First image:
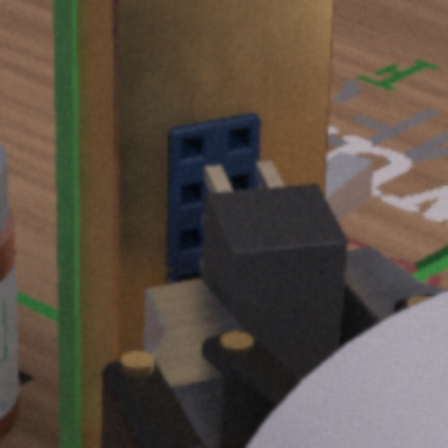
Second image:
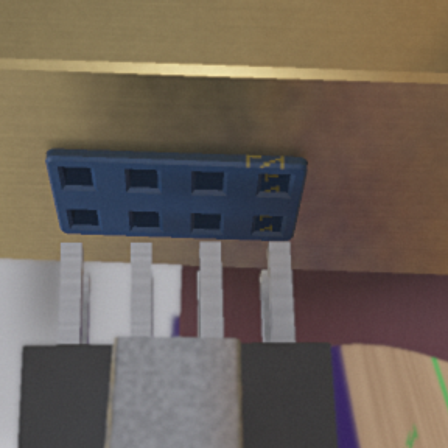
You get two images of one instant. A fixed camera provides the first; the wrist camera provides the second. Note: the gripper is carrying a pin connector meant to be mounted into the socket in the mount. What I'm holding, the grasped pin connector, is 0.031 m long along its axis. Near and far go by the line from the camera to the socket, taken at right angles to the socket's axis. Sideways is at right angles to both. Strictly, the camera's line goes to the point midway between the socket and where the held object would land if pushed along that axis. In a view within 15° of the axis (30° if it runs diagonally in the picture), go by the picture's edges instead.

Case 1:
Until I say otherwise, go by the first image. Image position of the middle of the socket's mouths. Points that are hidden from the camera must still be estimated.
(215, 213)

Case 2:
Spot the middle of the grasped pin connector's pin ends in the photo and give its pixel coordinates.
(234, 238)

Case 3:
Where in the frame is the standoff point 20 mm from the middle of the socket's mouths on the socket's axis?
(267, 270)

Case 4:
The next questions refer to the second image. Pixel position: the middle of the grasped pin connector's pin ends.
(175, 261)

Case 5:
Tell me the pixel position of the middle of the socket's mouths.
(176, 203)

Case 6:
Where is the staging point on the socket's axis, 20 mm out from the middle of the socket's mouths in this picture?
(169, 343)

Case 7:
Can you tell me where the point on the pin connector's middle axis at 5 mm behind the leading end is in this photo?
(176, 299)

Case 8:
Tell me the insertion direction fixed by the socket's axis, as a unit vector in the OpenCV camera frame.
[0.03, -0.89, 0.45]

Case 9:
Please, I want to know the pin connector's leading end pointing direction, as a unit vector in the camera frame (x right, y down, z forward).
[-0.01, -0.96, 0.29]

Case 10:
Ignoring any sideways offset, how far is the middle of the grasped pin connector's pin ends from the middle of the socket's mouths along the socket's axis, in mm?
8.4 mm

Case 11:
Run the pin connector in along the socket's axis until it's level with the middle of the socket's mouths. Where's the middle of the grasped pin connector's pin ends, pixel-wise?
(178, 205)

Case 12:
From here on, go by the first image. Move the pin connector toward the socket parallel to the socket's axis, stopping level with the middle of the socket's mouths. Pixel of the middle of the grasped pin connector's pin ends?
(212, 215)

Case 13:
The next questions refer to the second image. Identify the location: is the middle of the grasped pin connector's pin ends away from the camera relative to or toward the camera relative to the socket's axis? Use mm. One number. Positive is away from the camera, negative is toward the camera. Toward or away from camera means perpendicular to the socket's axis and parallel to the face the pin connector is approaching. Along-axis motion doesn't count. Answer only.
0.4

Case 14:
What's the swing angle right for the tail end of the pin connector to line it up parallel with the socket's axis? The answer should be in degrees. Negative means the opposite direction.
-3

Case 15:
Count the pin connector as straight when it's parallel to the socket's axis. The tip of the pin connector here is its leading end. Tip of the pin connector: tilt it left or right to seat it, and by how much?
Right by 3°

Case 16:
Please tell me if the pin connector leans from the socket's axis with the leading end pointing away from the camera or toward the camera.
toward
